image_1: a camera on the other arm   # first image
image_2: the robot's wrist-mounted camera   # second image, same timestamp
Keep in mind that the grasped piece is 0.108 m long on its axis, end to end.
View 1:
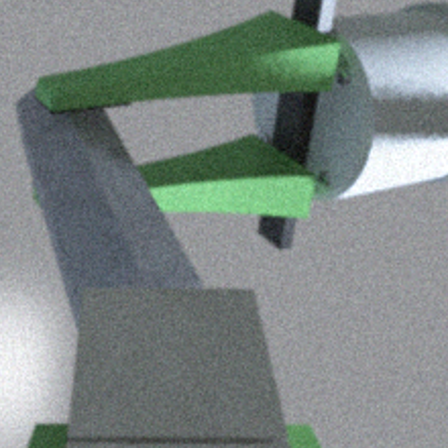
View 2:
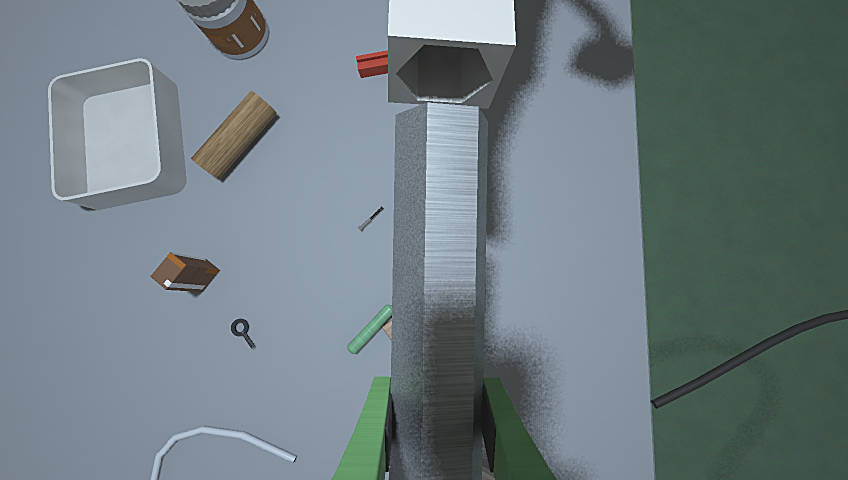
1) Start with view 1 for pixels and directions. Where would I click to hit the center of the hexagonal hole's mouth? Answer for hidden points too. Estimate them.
[166, 366]
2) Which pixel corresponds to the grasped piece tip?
[146, 328]
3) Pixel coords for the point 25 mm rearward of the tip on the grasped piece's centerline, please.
[116, 258]
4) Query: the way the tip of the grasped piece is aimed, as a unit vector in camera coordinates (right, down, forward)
[0.24, 0.41, -0.88]
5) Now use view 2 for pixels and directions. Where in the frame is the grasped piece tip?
[442, 118]
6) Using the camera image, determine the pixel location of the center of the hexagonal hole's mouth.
[444, 76]
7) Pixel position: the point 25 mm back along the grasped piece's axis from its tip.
[441, 203]
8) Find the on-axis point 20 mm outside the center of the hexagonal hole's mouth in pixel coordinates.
[444, 139]
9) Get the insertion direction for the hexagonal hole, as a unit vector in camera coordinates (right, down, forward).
[0.02, -0.97, 0.25]
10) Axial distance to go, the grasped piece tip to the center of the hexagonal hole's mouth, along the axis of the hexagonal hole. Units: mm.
11.3 mm
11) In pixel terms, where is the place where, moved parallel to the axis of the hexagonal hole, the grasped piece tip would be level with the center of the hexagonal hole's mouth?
[442, 84]
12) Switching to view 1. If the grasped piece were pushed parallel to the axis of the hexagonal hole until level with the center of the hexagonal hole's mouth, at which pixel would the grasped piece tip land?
[146, 366]
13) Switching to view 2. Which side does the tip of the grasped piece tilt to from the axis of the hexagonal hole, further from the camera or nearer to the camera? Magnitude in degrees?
Nearer, 14°
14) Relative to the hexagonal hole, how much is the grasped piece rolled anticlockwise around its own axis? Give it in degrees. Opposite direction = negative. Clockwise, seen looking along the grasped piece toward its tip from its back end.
-6
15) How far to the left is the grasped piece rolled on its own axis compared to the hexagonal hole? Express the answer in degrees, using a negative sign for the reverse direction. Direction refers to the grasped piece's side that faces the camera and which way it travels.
-6
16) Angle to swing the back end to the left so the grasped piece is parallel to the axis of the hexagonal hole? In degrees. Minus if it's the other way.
-1
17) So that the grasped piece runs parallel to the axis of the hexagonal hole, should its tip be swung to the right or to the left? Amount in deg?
Left, 1°
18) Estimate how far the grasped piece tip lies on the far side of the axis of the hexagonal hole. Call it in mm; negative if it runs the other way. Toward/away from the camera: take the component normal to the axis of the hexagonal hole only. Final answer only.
3.5
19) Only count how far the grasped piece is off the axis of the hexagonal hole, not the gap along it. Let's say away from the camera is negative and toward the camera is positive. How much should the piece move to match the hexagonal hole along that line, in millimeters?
+3.5 mm
